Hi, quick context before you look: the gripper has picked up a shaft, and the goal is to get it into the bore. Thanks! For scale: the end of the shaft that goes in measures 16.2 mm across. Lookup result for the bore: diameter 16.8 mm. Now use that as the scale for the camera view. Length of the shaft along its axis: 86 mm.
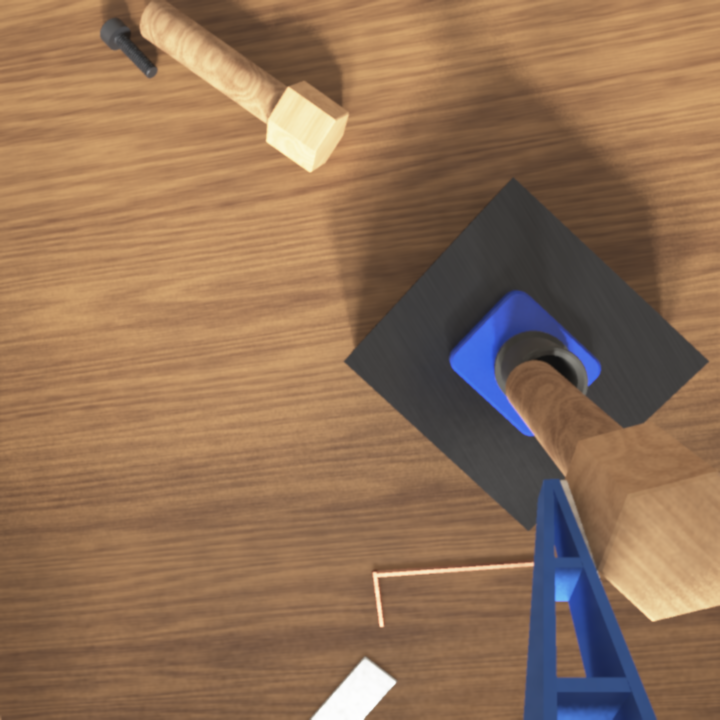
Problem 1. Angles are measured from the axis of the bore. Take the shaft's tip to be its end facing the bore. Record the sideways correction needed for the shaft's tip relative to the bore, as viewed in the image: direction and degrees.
Right, 5°

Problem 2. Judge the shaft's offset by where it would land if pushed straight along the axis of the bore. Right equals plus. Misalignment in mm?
-5.8 mm

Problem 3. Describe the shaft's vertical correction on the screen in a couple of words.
Move it up

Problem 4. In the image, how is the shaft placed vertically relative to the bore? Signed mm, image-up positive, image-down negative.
-0.7 mm

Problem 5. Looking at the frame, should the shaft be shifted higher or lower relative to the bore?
Higher

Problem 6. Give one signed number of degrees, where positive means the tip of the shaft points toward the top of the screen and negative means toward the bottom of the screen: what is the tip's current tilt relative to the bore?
7

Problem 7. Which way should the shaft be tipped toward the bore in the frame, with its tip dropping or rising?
dropping

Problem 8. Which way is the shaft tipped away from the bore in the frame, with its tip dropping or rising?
rising
